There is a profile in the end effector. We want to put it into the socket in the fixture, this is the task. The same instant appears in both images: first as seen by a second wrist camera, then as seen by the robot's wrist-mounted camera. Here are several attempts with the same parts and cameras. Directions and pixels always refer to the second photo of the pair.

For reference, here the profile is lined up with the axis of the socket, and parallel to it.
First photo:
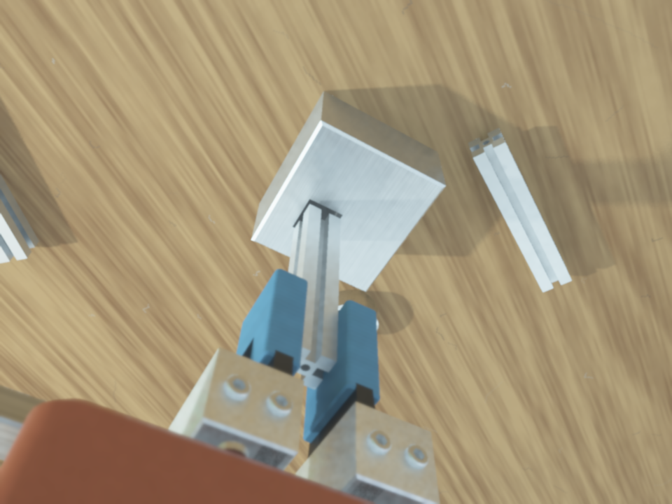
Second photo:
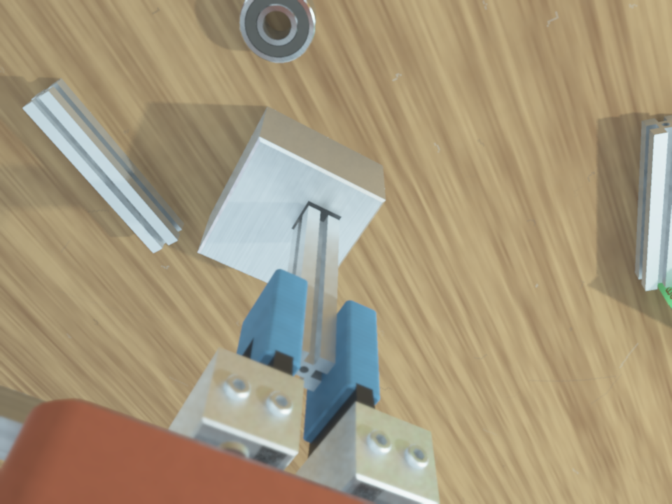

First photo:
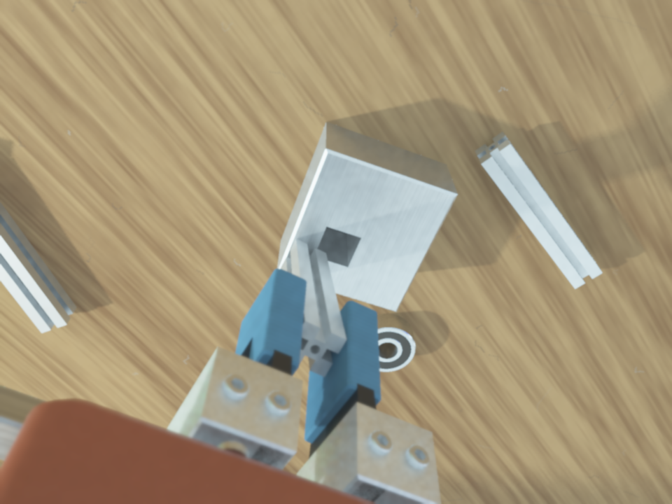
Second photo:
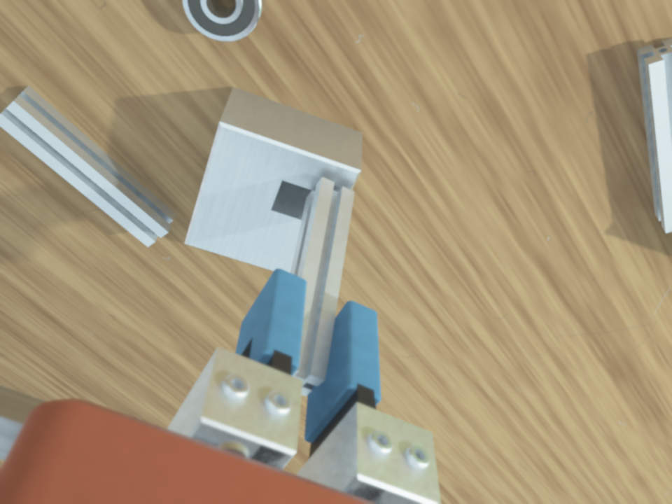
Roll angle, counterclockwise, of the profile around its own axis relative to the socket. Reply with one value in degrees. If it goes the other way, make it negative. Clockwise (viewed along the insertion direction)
-9
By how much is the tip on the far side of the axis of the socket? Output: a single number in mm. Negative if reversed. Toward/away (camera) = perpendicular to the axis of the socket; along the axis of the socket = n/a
-5
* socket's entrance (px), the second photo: (294, 201)
